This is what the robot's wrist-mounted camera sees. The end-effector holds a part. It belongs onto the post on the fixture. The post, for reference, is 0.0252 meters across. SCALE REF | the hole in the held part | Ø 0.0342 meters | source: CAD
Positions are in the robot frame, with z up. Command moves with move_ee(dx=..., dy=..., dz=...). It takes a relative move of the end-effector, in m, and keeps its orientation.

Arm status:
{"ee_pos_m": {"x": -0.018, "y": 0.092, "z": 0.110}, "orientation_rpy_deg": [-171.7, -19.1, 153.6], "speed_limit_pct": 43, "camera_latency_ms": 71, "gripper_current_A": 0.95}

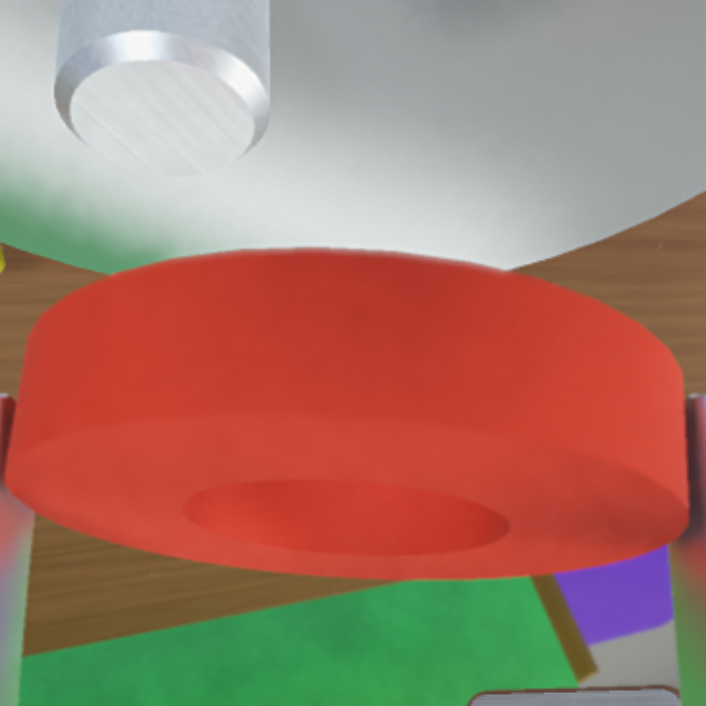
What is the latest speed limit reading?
43%
